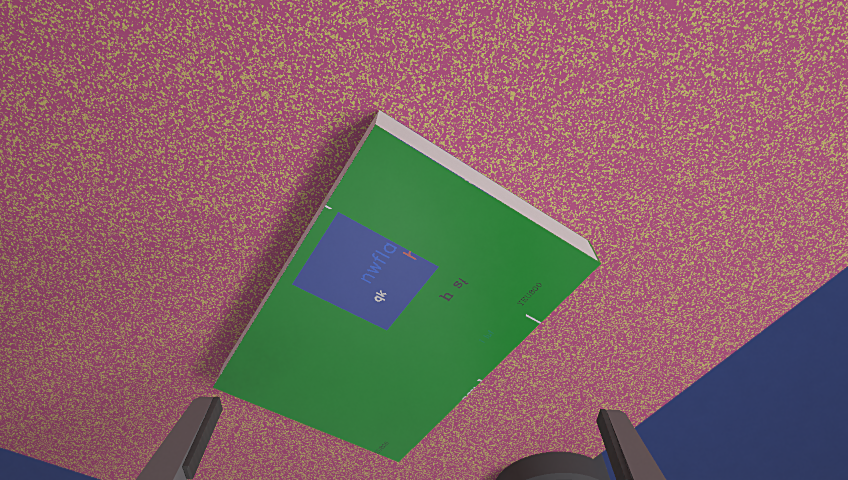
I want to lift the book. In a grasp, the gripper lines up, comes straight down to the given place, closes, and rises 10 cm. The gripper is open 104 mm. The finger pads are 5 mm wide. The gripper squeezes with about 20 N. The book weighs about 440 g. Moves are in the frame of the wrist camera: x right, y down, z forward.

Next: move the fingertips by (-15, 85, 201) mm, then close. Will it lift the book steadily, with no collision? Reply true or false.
false

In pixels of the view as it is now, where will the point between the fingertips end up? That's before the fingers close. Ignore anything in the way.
(396, 435)

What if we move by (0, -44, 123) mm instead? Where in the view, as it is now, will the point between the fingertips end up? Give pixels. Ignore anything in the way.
(416, 244)

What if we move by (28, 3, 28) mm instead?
(496, 389)

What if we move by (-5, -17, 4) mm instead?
(393, 343)
